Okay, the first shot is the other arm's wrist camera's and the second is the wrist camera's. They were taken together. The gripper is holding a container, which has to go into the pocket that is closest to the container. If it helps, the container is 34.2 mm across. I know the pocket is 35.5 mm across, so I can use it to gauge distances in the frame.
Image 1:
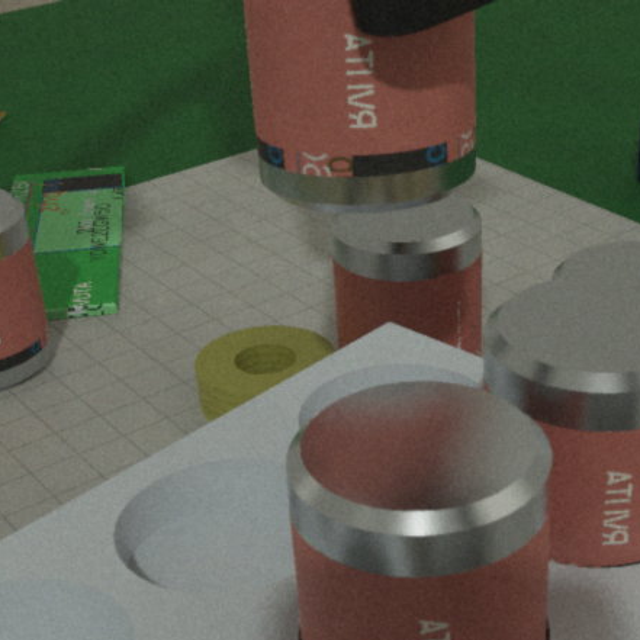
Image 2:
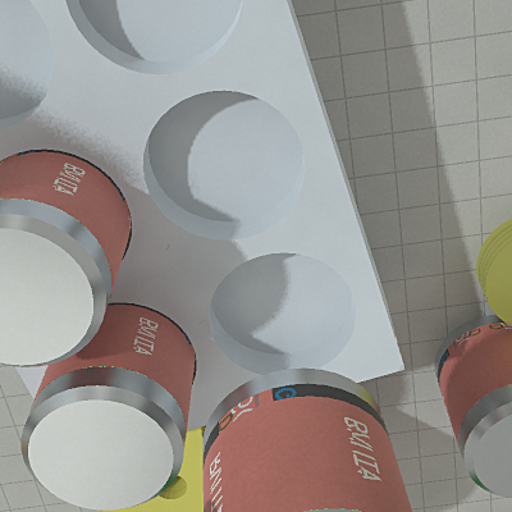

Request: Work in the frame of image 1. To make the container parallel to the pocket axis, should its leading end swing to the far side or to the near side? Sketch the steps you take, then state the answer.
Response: If it were straight, the container would be seen about 68° from end-on
It's seen about 72° from end-on
Its rear end leans 72 - 68 = 4° to the far side, so its leading end points to the near side
=> far side
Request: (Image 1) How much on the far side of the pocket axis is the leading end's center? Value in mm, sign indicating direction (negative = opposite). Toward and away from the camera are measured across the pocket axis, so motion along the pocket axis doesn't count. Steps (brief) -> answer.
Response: Image 1: leading end at (368, 182), pocket at (397, 413)
Image 2: leading end at (293, 433), pocket at (282, 317)
Let g be the gap along the axis, d the offset away from image 1's camera, and s the offset to the right in image 1
s ≈ -3.2 mm
In image 1 it looks 37.0 mm out along the axis: 0.85 g + 0.53 d = 37.0
In image 2 it looks 0.9 mm across the axis (right is positive): 0.85 d - 0.52 s = 0.9
Solving: g = 44.1 mm, d = -0.9 mm
=> -0.9
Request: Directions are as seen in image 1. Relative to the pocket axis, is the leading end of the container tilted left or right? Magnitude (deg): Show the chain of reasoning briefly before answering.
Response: Leading end at (368, 182)
20 mm back along its center line: (361, 54)
If it were straight, that would be at (362, 57)
The difference has a component of 0.9 px left
At about 6.6 px/mm, that's 0.9 / 6.6 = 0.1 mm
Its rear end leans asin(0.1 / 20) = 0° that way
=> 0°
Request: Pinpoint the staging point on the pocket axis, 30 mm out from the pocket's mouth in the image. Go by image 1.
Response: (391, 260)
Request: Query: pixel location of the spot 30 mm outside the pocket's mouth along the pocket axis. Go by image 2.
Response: (286, 398)
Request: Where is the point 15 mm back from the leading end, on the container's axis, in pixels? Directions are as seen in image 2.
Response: (303, 495)
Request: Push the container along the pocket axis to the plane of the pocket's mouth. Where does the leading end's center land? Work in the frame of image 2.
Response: (285, 305)
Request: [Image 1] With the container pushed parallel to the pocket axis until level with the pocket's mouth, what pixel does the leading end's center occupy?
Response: (380, 417)
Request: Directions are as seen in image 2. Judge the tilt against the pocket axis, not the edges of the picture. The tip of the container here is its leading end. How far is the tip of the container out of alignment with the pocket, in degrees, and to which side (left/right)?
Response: 4 degrees, left
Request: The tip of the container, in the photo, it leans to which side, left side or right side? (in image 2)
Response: left
